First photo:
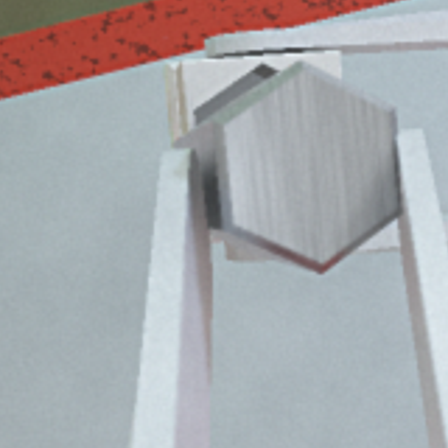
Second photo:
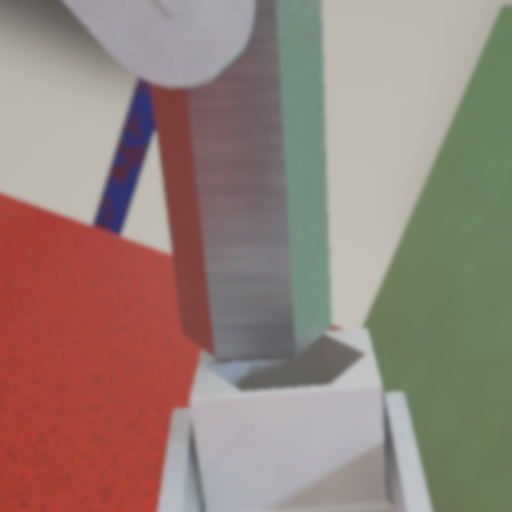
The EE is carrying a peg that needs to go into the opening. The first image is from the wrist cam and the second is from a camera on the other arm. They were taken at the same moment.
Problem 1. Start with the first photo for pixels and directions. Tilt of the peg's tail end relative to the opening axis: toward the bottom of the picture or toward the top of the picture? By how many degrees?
2 degrees up
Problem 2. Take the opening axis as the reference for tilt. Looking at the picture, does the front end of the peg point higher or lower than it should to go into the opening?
lower
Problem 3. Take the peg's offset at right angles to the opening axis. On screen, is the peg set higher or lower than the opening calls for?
lower
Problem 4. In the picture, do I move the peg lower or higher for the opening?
Move it higher in the picture.
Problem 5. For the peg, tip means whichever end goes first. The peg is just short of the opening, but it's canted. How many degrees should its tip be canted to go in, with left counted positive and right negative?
-3°
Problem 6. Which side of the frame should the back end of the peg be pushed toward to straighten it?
Left
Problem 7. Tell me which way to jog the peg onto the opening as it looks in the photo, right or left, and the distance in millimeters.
Right, 4.6 millimeters
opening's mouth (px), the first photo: (270, 146)
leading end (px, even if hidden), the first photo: (244, 176)
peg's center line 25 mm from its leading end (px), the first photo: (269, 173)
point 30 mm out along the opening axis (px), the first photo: (295, 144)
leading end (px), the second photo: (257, 336)
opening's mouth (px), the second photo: (285, 360)
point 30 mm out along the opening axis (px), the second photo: (268, 179)
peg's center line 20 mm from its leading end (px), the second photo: (248, 223)
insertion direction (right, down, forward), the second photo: [0.05, 0.88, 0.47]
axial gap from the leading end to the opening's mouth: 2.7 mm
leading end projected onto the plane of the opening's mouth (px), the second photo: (259, 351)
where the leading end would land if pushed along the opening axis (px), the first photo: (243, 176)
